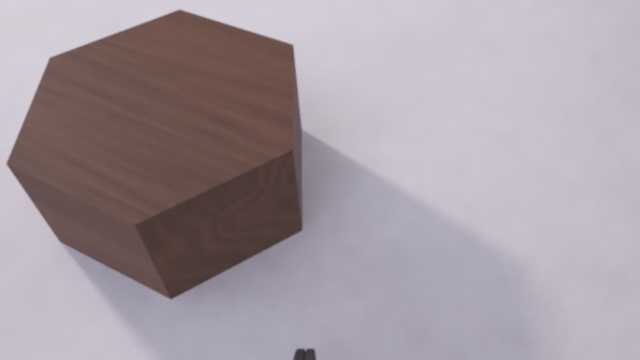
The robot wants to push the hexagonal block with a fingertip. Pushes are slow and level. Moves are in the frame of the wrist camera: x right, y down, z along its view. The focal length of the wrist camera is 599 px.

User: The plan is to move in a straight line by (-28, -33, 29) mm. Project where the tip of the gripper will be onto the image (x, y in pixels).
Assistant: (212, 211)

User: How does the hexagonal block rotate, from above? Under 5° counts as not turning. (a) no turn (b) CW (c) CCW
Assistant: a

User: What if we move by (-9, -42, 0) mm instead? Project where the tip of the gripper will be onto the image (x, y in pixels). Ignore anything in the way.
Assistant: (269, 181)

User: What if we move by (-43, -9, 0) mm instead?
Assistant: (126, 318)
